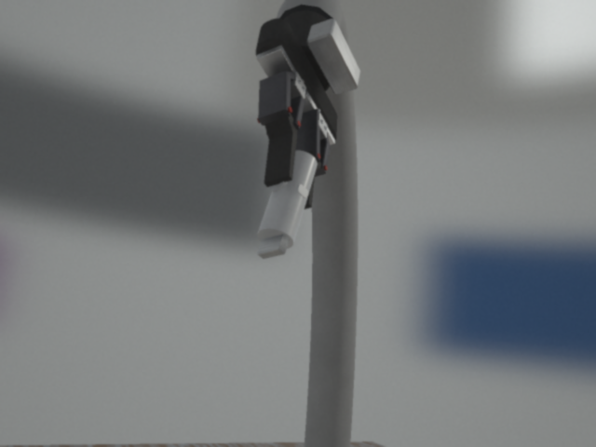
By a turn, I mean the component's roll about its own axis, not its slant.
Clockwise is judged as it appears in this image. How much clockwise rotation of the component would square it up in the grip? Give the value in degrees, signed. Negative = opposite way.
14
